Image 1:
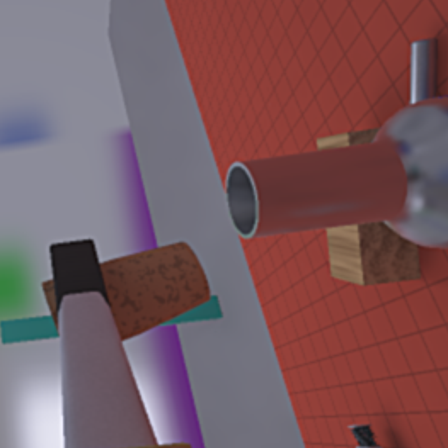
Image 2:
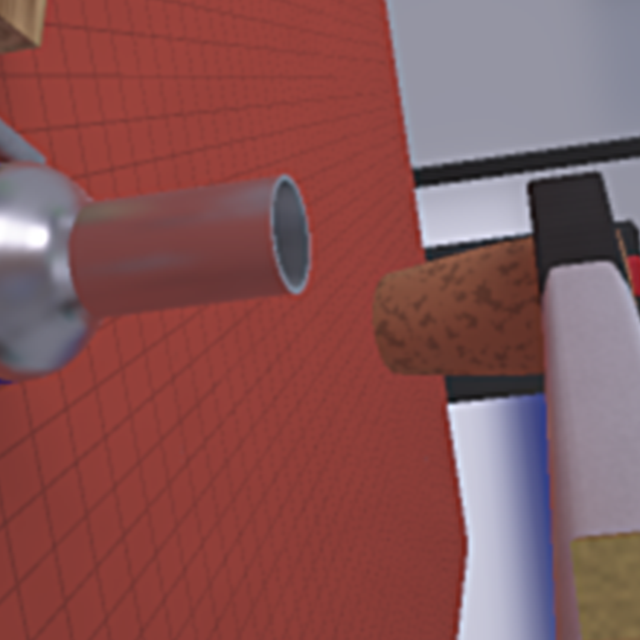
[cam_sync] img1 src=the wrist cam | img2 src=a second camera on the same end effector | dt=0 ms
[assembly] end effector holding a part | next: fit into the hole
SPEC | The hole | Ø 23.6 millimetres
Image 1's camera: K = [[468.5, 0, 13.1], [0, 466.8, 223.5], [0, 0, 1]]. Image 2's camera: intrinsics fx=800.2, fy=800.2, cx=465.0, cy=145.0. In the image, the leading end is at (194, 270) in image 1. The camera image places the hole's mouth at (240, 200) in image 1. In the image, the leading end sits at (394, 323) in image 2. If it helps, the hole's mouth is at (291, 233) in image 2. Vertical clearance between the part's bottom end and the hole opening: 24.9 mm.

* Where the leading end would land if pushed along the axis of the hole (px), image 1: (283, 259)
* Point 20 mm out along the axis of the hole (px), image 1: (180, 208)
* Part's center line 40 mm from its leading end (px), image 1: (64, 318)
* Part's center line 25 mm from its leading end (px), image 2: (524, 306)
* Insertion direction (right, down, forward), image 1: [0.99, -0.14, -0.08]
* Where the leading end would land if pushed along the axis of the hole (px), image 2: (264, 339)
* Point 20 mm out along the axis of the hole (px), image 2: (381, 221)

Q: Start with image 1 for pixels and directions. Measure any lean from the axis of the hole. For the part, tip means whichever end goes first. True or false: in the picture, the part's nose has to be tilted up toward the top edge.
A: False

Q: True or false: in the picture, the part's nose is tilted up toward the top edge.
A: True

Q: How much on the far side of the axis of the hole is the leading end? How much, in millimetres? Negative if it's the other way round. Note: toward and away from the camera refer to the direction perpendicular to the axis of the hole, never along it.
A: -23.1

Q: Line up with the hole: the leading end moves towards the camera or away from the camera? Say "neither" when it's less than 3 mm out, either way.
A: Away

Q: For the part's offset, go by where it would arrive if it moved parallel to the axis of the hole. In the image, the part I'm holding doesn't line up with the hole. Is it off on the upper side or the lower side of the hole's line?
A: lower
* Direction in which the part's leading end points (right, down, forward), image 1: [0.93, -0.36, -0.06]

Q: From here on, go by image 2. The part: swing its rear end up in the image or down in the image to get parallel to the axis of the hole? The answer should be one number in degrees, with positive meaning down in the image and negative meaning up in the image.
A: +1
